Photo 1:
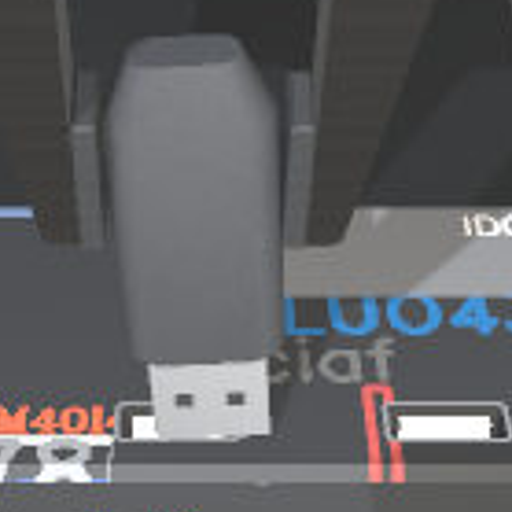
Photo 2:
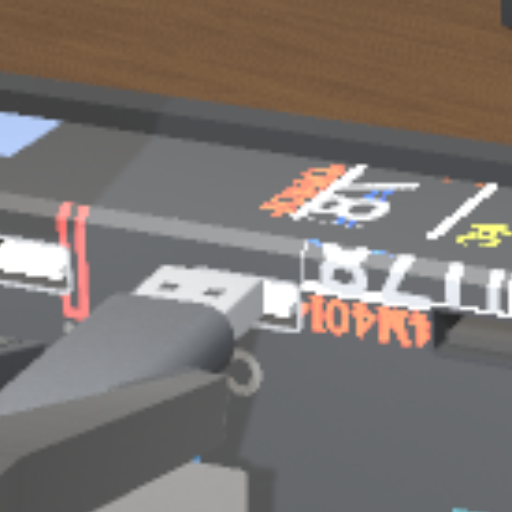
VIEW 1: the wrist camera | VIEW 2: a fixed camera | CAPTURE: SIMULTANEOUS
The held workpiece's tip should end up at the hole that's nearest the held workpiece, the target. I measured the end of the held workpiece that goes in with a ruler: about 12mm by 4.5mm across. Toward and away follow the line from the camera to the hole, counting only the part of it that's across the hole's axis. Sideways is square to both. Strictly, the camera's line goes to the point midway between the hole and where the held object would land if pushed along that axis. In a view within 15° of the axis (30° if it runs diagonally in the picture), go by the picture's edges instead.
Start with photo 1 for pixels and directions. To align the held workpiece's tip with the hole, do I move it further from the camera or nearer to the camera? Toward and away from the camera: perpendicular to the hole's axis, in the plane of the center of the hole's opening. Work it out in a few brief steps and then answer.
Photo 1: tip at (213, 423), hole at (178, 421)
Photo 2: tip at (213, 289), hole at (246, 299)
Let g be the gap along the axis, d the offset away from photo 1's camera, and s the offset to the right in photo 1
s ≈ 3.7 mm
In photo 1 it looks -0.2 mm out along the axis: 0.71 g + 0.71 d - 0.01 s = -0.2
In photo 2 it looks -3.1 mm across the axis (down is positive): 0.75 d - 0.66 s = -3.1
Solving: g = 0.6 mm, d = -0.9 mm
=> Further
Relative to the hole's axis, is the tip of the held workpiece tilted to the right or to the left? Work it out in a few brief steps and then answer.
Tip at (213, 423)
30 mm back along its center line: (194, 196)
If it were straight, that would be at (216, 195)
The difference has a component of 21.2 px to the left
At about 10.71 px/mm, that's 21.2 / 10.71 = 2.0 mm
Its rear end leans asin(2.0 / 30) = 4° that way, so its tip points to the right
=> Right
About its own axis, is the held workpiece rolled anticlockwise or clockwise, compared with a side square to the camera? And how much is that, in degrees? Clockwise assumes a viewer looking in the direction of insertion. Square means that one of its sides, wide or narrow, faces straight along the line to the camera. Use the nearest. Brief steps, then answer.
Across its tip, its midline runs from (156, 426) to (269, 420)
Square to the camera, that would run from (156, 428) to (269, 419)
So it's rolled about 3° clockwise
=> 3° clockwise
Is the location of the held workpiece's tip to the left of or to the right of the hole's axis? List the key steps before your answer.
Tip at (213, 423), hole at (178, 421)
Gap along the axis ≈ 0.5 mm
Pushed straight in, it lands at (213, 427)
Its miss has a component of 35.2 px to the right
Scale that way ≈ 9.41 px/mm
Offset = 35.2 / 9.41 = 3.7 mm
=> Right
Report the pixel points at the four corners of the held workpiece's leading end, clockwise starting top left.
(157, 411), (269, 405), (270, 436), (156, 441)
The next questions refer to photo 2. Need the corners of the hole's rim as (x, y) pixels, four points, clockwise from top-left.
(195, 270), (296, 287), (298, 329), (197, 312)
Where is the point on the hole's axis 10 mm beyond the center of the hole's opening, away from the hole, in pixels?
(204, 333)
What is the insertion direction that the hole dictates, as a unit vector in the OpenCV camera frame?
[0.41, -0.35, 0.84]
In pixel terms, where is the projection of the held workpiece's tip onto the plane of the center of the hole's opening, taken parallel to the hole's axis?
(216, 288)
